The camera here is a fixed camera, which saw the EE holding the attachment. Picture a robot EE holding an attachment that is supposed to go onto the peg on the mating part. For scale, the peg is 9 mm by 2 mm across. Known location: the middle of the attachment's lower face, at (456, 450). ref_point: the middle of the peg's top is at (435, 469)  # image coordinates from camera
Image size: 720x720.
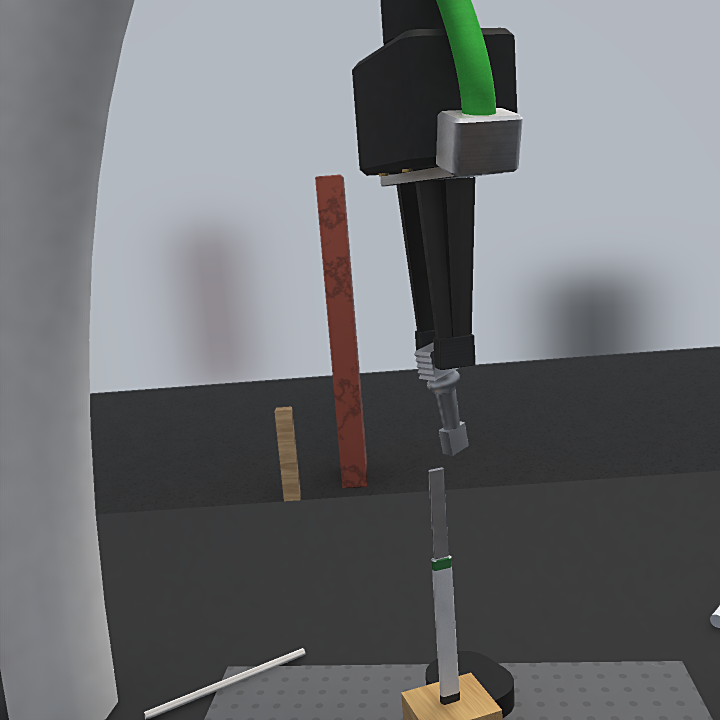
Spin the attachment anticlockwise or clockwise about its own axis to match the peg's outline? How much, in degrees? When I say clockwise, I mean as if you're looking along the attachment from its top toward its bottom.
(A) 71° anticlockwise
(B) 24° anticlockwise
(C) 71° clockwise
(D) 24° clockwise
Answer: D

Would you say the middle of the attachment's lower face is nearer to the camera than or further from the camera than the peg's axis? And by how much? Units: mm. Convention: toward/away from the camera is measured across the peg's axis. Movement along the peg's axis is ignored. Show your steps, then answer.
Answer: Bottom at (456, 450), peg at (435, 469)
Gap along the axis ≈ 9.4 mm
Pushed straight on, it lands at (456, 466)
Its miss has a component of 1.5 px further from the camera
Scale that way ≈ 0.63 px/mm
Offset = 1.5 / 0.63 = 2.4 mm
Answer: 2.4 mm further

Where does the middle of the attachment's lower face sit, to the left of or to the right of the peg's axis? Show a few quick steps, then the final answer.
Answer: Bottom at (456, 450), peg at (435, 469)
Gap along the axis ≈ 9.4 mm
Pushed straight on, it lands at (456, 466)
Its miss has a component of 21.3 px to the right
Scale that way ≈ 1.85 px/mm
Offset = 21.3 / 1.85 = 11.5 mm
Answer: Right

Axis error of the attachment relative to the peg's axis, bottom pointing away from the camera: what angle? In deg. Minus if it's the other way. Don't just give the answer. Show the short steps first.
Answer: If it were straight, the attachment would be seen about 71° from end-on
It's seen about 66° from end-on
Its top leans 71 - 66 = 5° nearer to the camera, so its bottom points further from the camera
Answer: 5

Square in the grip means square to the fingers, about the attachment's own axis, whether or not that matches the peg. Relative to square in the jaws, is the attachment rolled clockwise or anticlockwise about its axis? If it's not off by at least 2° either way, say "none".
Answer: Anticlockwise

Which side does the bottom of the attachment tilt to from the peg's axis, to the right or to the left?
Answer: Right

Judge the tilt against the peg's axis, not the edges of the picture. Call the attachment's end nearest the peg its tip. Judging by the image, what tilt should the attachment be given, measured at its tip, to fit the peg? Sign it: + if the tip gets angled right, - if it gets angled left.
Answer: -6°
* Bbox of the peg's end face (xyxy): [428, 467, 442, 470]
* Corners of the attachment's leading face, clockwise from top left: (442, 454), (459, 443), (469, 445), (452, 456)
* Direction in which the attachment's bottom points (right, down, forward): [0.20, 0.94, 0.28]
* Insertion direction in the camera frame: [0.08, 0.98, 0.20]
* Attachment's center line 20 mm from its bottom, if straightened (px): (454, 414)
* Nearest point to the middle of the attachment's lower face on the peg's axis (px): (434, 452)
